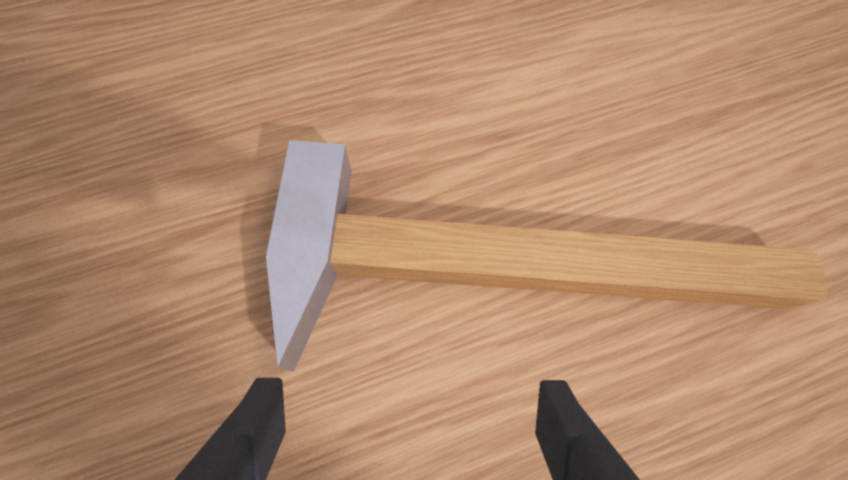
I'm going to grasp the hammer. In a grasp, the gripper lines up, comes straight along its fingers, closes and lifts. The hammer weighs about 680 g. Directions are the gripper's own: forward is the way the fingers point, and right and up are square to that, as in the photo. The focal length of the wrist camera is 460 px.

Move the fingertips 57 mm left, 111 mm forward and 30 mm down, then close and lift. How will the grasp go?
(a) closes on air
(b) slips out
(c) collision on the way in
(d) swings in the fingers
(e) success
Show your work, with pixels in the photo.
Open fingertips: (233, 321) and (359, 322)
Their height above the table: 12 mm
Way in: clear.
The fingers overlap it by 24 mm from their tips.
Width at the pads: 16 mm
Once gripped, the pads press on it about 15° from head-on.
Weight: about 680 g
Center of mass: (342, 237)
That's more twist than the pads can resist.
Answer: d
